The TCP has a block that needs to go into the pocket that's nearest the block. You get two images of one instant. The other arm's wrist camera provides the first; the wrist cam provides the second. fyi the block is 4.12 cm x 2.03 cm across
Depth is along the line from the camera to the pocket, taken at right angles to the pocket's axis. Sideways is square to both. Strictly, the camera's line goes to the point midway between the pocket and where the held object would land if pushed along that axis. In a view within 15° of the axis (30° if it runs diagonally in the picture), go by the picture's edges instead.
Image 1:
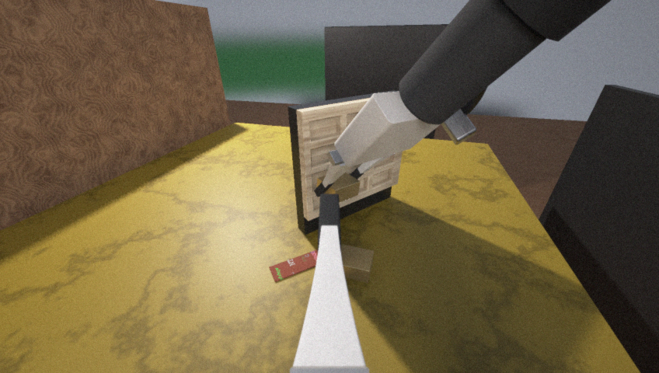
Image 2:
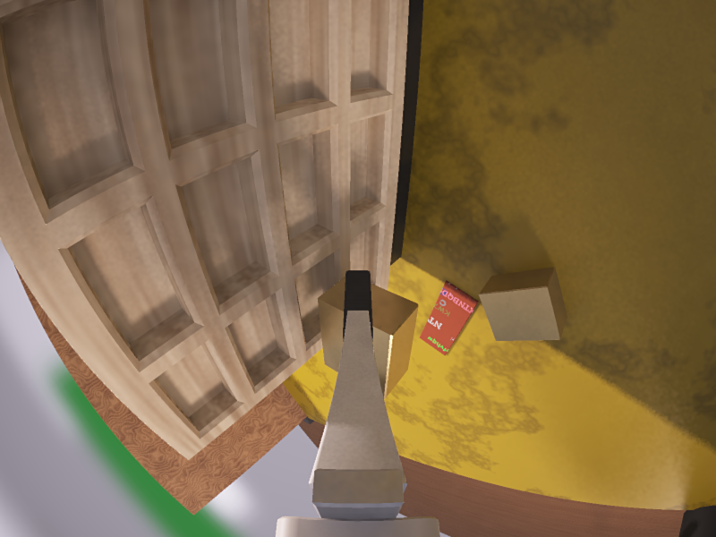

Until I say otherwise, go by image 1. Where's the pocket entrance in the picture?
(327, 178)
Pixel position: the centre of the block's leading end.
(329, 180)
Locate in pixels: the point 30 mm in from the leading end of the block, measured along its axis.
(344, 191)
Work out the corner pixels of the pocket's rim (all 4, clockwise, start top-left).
(313, 175), (340, 166), (340, 181), (313, 190)
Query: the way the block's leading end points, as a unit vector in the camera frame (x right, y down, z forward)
[-0.63, -0.44, 0.64]
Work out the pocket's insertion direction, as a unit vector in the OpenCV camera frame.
[-0.58, -0.40, 0.71]
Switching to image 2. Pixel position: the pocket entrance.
(321, 303)
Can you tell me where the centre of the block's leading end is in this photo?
(335, 321)
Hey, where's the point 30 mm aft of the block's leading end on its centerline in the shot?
(391, 350)
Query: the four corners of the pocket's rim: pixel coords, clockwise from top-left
(298, 280), (337, 253), (339, 319), (308, 346)
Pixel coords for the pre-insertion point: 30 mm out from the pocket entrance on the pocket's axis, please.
(373, 336)
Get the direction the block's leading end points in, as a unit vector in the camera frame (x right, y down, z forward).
[-0.81, -0.34, 0.48]
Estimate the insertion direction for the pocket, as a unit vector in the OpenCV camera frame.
[-0.77, -0.42, 0.48]
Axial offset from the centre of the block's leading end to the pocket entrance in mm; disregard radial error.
9.8 mm
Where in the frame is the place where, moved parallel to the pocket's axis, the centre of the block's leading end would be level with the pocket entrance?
(319, 310)
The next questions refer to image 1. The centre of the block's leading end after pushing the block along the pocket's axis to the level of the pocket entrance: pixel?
(325, 178)
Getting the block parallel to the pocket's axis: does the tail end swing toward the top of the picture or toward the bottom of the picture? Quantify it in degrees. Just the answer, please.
0°
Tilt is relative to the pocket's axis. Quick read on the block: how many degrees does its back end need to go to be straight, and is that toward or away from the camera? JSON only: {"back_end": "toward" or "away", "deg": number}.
{"back_end": "toward", "deg": 5}
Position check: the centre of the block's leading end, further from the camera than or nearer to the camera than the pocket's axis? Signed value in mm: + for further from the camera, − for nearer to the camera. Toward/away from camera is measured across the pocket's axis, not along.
-4.0
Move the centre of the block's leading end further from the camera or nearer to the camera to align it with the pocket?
further
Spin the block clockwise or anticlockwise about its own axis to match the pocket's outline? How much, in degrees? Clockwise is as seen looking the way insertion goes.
anticlockwise, 4°
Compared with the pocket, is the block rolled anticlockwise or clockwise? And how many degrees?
clockwise, 4°
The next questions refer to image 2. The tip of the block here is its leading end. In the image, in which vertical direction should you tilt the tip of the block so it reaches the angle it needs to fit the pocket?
Up
